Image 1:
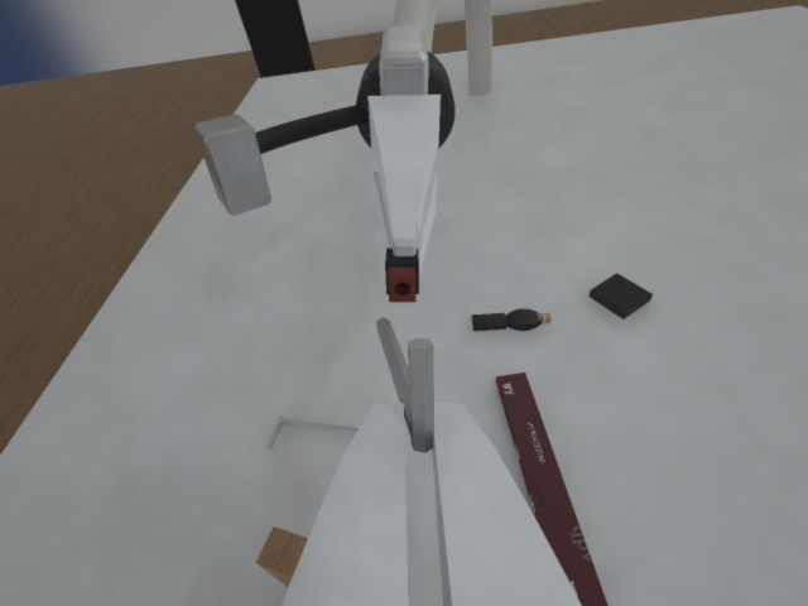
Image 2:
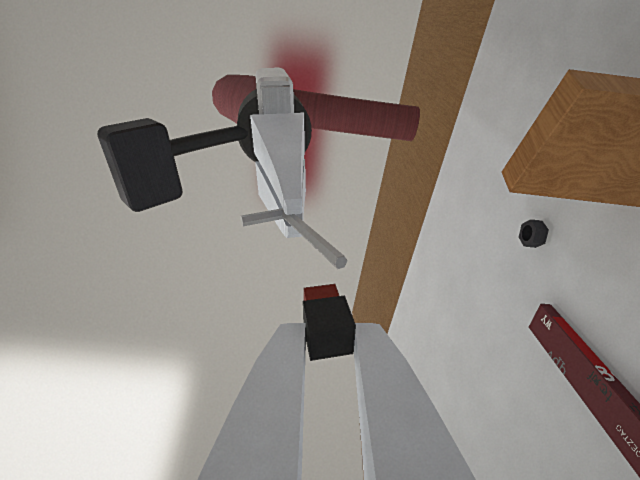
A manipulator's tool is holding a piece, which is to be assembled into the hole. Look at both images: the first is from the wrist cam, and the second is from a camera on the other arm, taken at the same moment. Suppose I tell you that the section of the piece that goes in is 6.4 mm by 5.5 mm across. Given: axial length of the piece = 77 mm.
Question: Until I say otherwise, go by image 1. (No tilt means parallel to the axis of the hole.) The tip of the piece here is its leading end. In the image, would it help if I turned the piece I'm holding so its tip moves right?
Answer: Yes
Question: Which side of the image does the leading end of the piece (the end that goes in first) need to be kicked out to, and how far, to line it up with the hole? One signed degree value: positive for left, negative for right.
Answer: -10°
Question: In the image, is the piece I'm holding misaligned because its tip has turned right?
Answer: No
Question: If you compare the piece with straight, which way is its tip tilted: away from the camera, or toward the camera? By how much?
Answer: Away from the camera, 13 degrees
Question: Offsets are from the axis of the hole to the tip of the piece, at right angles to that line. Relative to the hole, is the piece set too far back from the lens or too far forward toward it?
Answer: Too far back from the lens, 11.3 mm.
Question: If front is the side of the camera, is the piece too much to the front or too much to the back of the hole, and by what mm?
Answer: Too much to the back, 11.3 mm.
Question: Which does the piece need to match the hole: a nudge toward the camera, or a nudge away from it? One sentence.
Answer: It needs a nudge toward the camera.
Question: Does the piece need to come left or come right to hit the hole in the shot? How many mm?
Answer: Right, 7.3 mm
